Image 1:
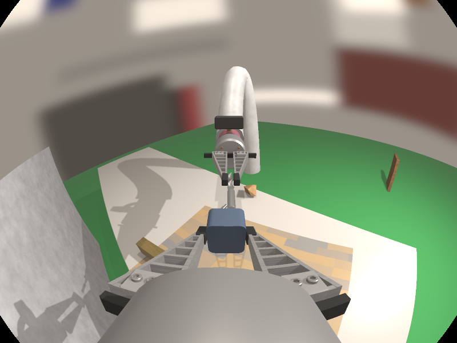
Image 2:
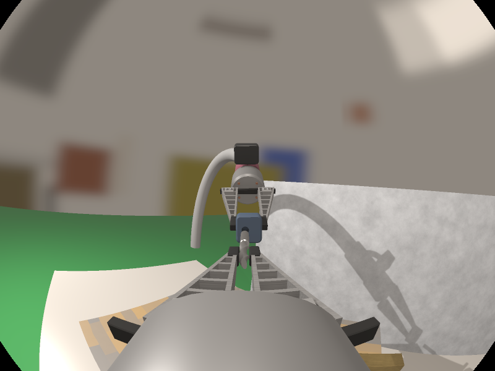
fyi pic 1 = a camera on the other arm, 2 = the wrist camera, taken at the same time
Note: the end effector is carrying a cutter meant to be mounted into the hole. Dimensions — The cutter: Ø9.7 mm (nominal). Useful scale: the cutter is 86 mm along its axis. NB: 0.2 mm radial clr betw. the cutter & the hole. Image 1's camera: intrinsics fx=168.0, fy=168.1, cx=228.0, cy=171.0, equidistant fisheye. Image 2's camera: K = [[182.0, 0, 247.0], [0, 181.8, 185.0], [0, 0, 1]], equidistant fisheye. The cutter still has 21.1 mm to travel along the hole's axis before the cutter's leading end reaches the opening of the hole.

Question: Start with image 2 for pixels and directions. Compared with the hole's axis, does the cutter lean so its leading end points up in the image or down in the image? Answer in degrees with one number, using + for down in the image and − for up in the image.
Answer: 0
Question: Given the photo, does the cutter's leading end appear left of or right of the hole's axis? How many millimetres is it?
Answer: 0 mm
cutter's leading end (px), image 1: (231, 209)
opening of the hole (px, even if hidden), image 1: (231, 222)
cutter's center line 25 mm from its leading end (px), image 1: (231, 196)
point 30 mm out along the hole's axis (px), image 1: (230, 204)
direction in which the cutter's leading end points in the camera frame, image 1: [0.00, 0.43, -0.90]
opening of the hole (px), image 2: (245, 230)
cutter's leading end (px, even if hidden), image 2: (244, 234)
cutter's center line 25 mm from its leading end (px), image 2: (244, 240)
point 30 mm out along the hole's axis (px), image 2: (245, 236)
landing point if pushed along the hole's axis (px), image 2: (244, 230)
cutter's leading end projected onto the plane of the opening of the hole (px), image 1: (231, 221)
